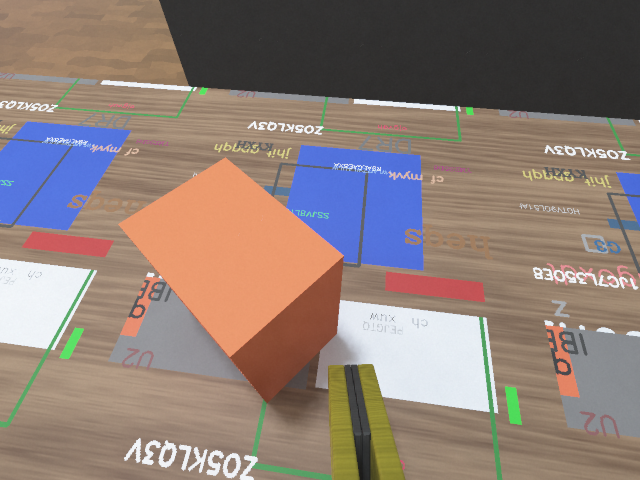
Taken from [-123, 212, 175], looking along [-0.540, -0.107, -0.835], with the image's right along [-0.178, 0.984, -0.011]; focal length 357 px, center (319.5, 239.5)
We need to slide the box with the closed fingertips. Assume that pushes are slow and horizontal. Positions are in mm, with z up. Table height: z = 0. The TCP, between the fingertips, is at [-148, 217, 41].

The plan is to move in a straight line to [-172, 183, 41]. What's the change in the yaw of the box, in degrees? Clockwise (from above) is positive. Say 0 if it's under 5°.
0

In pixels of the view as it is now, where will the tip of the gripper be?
[275, 314]

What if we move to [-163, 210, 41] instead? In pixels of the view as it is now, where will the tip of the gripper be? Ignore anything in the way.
[337, 347]

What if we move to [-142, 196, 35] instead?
[290, 403]

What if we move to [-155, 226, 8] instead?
[368, 396]

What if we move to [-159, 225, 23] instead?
[371, 376]

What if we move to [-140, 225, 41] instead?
[370, 423]
